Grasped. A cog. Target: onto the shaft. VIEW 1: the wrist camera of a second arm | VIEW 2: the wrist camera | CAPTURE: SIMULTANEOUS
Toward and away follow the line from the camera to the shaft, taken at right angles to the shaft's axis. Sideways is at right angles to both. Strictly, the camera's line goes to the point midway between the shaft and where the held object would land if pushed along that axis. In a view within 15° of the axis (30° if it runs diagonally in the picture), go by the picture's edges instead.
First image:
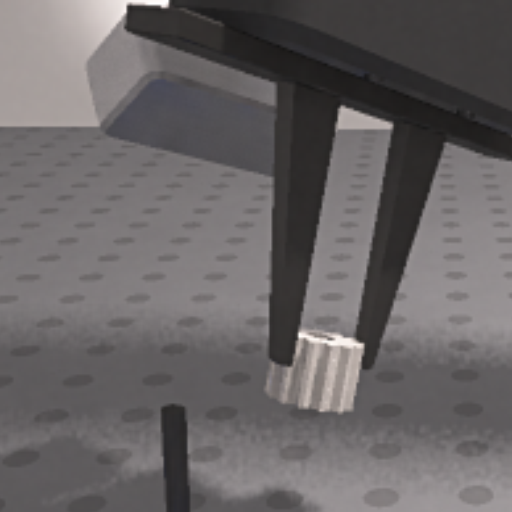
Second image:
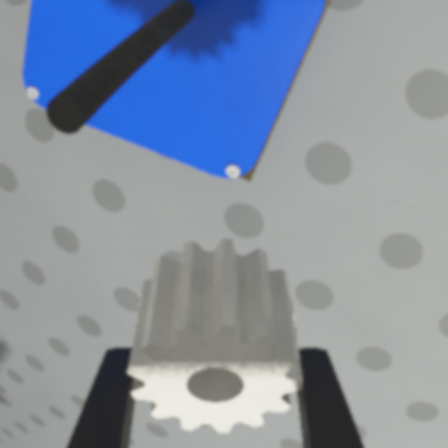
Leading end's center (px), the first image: (309,399)
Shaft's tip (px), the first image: (173,409)
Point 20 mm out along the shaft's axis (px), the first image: (170,345)
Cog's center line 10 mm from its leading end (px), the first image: (315,366)
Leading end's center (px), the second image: (216,298)
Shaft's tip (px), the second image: (64,115)
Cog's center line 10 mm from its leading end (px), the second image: (215,340)
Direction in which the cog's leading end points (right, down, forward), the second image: [0.00, -0.59, 0.80]
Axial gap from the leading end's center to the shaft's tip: 7.9 mm
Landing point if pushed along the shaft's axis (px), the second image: (226,267)
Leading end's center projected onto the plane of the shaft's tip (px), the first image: (308,423)
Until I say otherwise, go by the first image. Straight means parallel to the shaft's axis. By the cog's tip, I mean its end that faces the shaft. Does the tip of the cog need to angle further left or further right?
Further right
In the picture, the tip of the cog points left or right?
left
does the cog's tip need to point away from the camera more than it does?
yes
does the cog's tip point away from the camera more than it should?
no
